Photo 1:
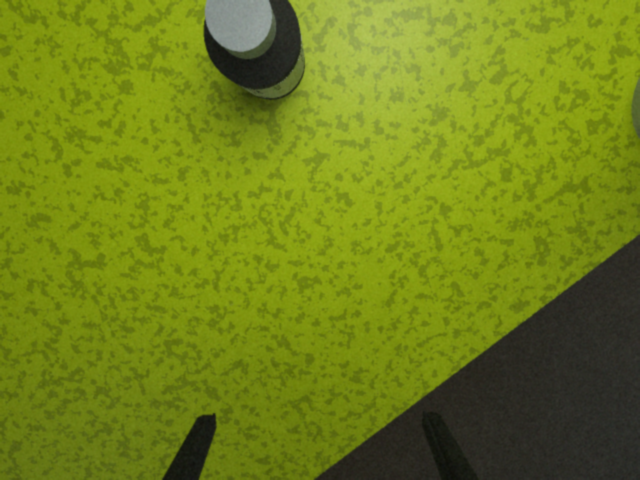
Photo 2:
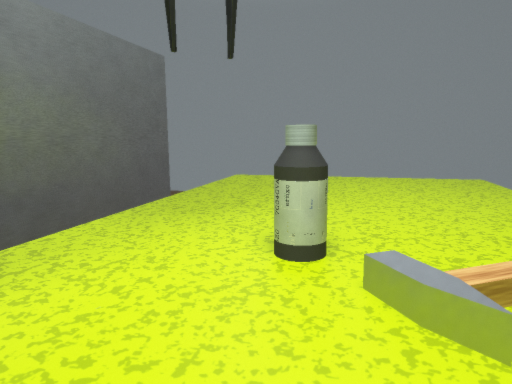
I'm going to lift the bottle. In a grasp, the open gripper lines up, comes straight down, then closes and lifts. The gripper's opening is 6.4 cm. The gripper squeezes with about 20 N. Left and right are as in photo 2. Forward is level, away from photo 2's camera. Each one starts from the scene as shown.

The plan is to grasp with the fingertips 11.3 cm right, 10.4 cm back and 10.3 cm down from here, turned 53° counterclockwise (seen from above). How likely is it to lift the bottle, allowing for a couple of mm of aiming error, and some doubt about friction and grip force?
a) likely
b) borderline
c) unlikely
c

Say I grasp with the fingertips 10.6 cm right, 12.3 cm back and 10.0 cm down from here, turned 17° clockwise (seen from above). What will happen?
The fingers miss it, and close on air.

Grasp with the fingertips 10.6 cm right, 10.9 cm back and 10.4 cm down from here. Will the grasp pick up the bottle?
No.

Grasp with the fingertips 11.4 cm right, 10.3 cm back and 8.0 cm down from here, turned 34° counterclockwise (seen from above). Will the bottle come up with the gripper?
No

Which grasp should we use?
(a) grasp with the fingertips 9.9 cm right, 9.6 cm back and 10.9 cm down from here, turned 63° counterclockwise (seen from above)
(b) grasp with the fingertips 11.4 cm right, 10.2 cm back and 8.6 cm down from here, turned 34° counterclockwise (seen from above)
(a)

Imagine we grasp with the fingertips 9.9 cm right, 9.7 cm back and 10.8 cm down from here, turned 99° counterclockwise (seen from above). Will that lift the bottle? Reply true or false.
true

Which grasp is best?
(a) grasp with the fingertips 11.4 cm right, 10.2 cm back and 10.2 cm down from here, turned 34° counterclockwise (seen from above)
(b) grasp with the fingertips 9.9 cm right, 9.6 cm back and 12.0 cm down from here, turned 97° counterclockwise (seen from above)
(b)
